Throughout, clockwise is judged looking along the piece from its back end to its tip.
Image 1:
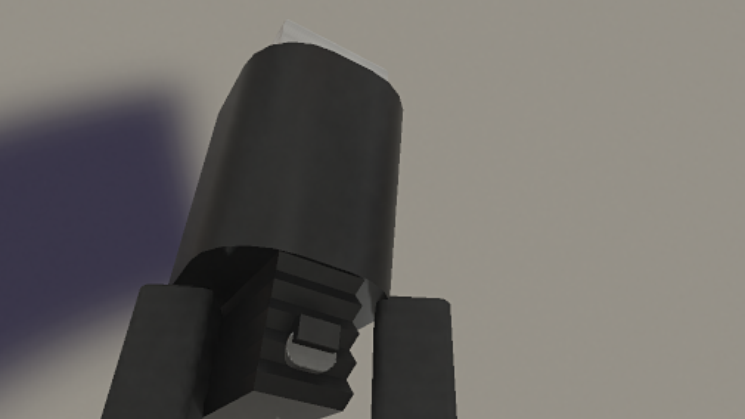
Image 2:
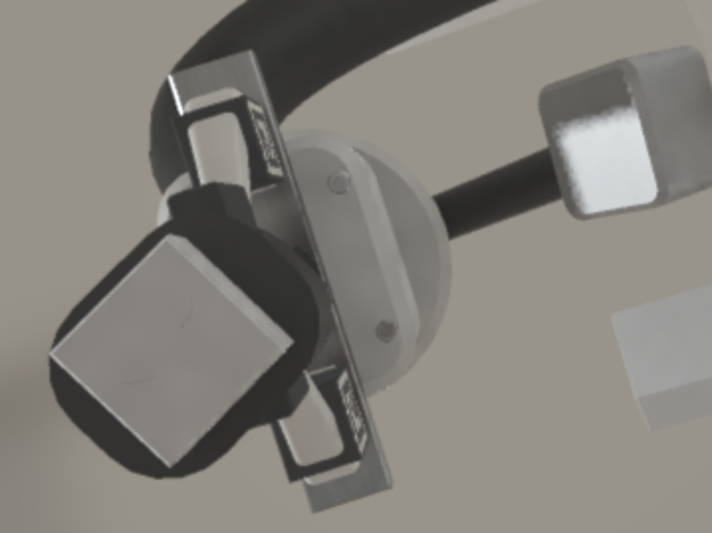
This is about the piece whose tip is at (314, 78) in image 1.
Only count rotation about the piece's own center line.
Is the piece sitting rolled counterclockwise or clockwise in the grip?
clockwise
